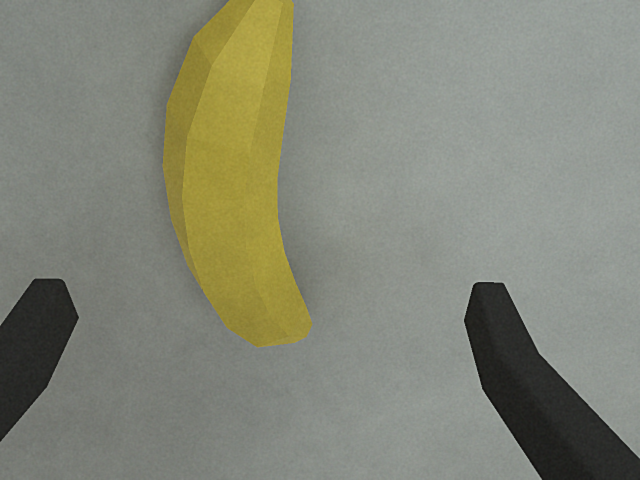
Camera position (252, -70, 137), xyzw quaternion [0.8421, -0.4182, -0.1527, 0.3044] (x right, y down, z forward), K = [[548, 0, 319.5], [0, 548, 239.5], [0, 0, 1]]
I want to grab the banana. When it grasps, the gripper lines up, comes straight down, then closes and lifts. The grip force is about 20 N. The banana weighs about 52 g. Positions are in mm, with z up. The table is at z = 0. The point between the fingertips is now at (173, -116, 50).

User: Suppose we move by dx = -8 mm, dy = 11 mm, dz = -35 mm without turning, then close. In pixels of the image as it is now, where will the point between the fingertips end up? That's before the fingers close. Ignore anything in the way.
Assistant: (229, 208)

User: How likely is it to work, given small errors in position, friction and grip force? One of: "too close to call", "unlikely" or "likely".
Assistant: too close to call

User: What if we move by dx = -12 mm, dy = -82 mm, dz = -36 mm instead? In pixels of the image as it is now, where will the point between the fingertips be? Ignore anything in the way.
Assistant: (456, 345)

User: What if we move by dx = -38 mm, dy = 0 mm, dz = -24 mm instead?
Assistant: (205, 312)

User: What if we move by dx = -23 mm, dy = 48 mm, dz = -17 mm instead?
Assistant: (54, 219)

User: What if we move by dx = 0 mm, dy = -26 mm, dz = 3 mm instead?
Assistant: (359, 355)
